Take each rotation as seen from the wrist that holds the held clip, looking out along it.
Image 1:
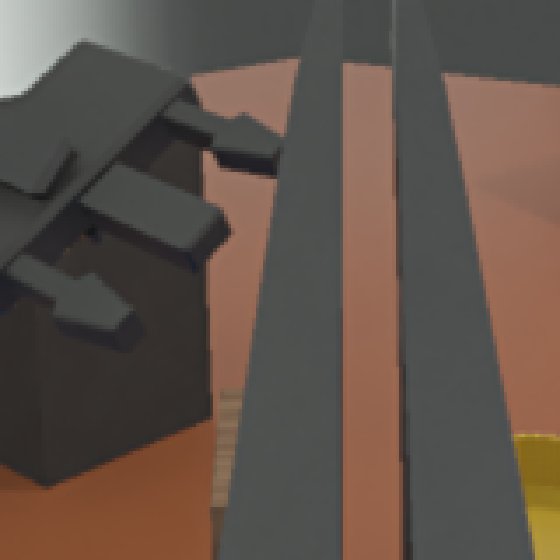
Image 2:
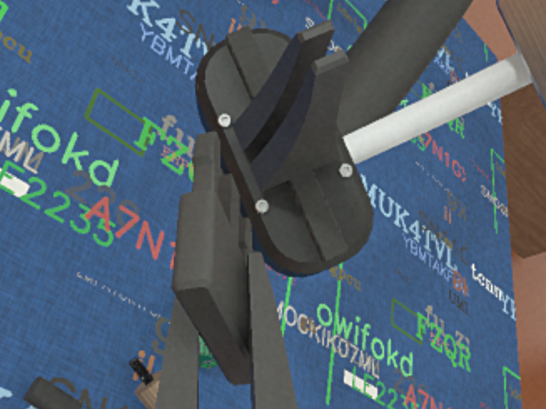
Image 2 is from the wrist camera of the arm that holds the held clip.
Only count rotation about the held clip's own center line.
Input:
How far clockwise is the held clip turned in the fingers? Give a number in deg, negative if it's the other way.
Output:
-16.7
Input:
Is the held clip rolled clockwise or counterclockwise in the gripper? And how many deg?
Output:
16.7 deg counterclockwise
